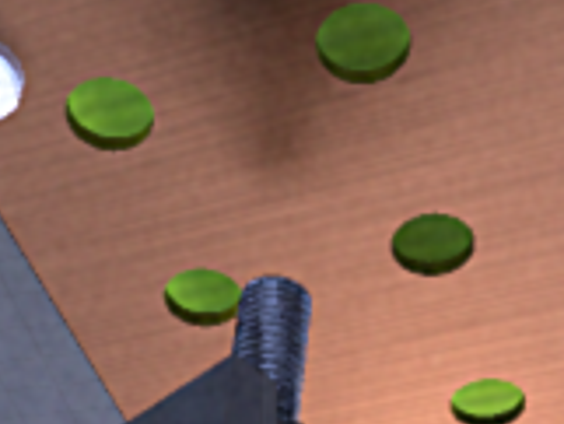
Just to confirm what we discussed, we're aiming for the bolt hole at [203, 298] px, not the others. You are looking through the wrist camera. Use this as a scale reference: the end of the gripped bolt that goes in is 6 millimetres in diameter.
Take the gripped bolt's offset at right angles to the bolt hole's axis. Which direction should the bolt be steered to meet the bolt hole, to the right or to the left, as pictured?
It should be steered to the left.

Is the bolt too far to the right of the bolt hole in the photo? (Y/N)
Y

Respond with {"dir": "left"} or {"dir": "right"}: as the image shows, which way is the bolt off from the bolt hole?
{"dir": "right"}

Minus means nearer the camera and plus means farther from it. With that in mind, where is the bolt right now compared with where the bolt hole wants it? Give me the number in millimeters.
-9.1 mm
